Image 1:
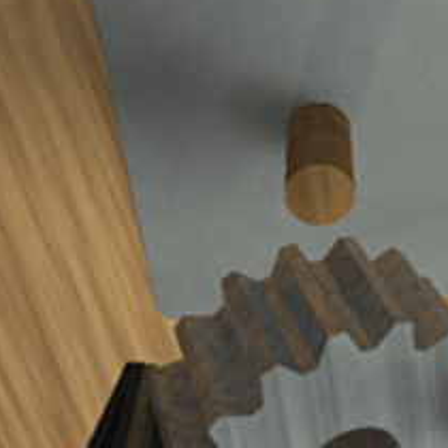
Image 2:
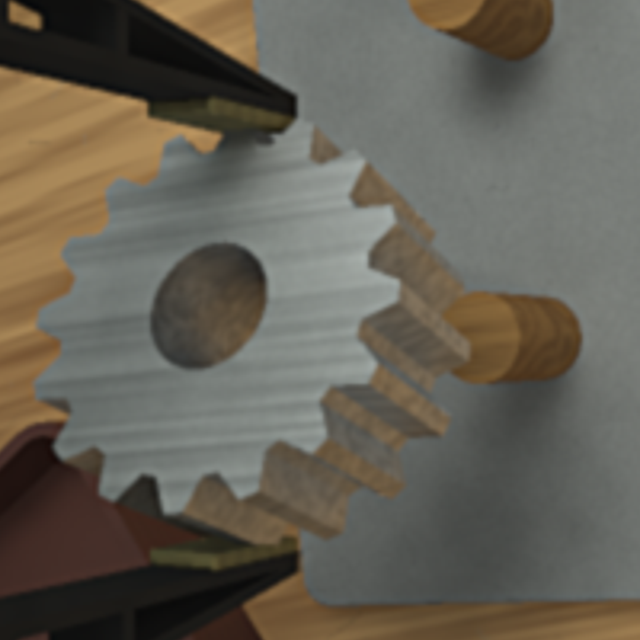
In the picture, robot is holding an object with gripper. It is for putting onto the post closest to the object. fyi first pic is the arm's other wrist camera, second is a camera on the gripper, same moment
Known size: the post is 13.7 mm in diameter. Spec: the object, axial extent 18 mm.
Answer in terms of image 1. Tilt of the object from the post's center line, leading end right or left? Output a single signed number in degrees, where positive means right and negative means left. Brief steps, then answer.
Leading end at [301, 373]
10 mm back along its center line: [327, 427]
If it were straight, that would be at [300, 431]
The difference has a component of 26.8 px right
At about 7.48 px/mm, that's 26.8 / 7.48 = 3.6 mm
Its rear end leans asin(3.6 / 10) = 21° that way, so its leading end points left
Final answer: -21
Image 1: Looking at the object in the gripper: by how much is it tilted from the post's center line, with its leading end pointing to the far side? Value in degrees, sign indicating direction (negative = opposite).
-1
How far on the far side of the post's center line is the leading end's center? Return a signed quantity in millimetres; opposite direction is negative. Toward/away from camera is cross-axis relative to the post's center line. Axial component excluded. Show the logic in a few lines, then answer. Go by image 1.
Image 1: leading end at [301, 373], post at [319, 195]
Image 2: leading end at [293, 362], post at [477, 337]
Let g be the gap along the axis, d the offset away from image 1's camera, and s the offset to the right in image 1
s ≈ -3.1 mm
In image 1 it looks 24.6 mm out along the axis: 0.56 g + 0.83 d + 0.01 s = 24.6
In image 2 it looks 21.6 mm out along the axis: 0.44 g - 0.9 d - 0.01 s = 21.6
Solving: g = 46.1 mm, d = -1.4 mm
Final answer: -1.4
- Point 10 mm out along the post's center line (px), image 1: [320, 227]
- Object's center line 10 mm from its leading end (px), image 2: [246, 331]
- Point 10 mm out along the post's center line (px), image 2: [446, 337]
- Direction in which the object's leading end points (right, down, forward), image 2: [0.36, 0.31, 0.88]
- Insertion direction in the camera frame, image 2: [0.40, -0.05, 0.92]
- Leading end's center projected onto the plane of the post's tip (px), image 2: [468, 358]
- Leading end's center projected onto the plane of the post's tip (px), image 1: [303, 189]
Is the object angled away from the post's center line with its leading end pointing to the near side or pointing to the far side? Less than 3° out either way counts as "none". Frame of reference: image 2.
none
